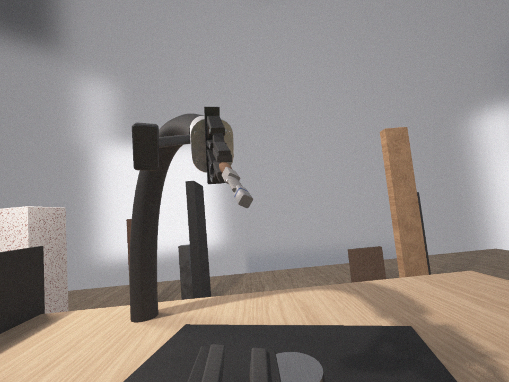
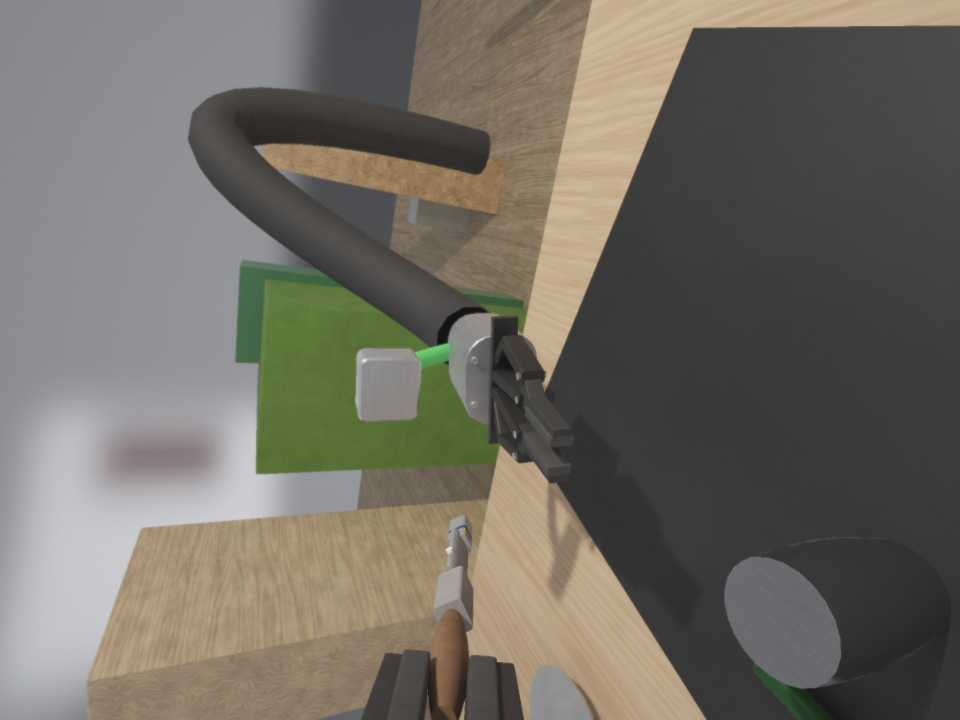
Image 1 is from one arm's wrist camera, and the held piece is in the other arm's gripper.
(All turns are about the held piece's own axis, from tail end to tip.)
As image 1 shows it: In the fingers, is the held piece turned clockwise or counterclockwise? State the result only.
Clockwise
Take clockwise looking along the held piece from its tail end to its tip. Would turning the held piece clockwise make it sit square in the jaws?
Yes
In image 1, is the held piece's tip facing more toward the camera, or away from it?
Toward
